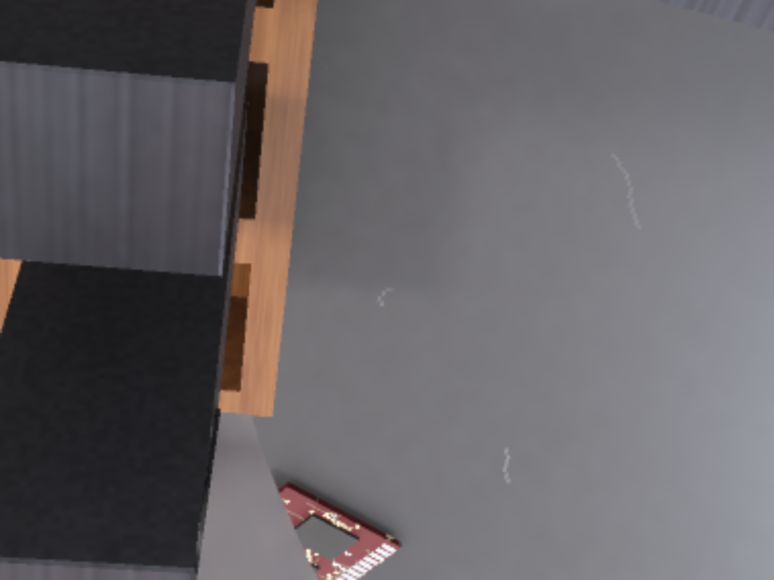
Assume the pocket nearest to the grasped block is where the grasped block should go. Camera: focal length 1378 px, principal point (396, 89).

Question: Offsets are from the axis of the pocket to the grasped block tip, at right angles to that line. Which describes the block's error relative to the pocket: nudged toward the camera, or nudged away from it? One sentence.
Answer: It's nudged away from the camera.
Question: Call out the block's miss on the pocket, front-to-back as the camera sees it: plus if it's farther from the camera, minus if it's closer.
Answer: +2.9 mm
